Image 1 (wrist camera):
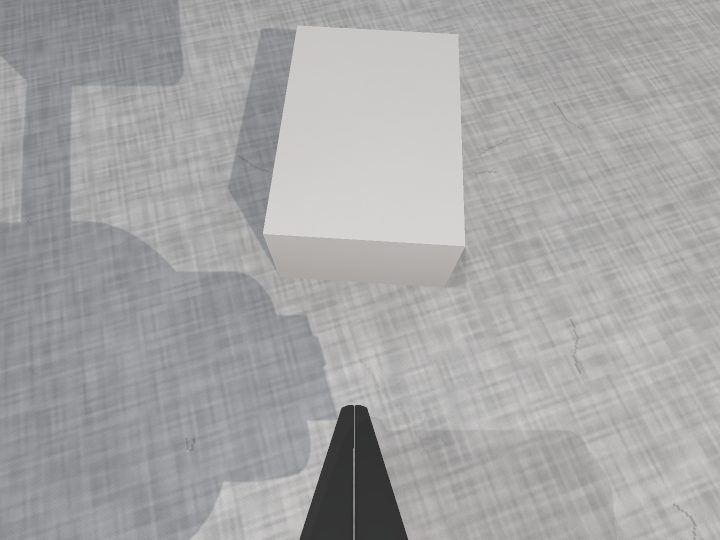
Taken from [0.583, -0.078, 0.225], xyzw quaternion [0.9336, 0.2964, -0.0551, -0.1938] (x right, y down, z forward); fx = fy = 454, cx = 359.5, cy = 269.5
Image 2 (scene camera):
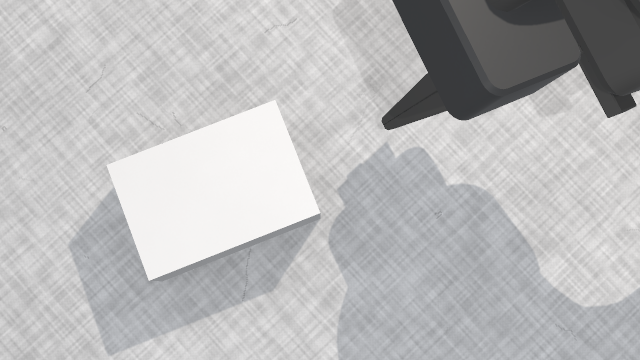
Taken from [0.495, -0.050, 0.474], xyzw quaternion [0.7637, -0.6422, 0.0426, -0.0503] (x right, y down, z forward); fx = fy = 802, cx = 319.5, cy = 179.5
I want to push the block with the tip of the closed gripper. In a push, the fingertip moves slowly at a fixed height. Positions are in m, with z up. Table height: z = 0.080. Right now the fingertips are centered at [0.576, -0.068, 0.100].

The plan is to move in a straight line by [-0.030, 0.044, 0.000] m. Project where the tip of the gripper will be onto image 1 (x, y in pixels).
[357, 231]

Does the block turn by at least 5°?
No

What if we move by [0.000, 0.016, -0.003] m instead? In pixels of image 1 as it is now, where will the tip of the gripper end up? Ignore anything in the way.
[387, 364]

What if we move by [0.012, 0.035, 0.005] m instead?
[463, 326]
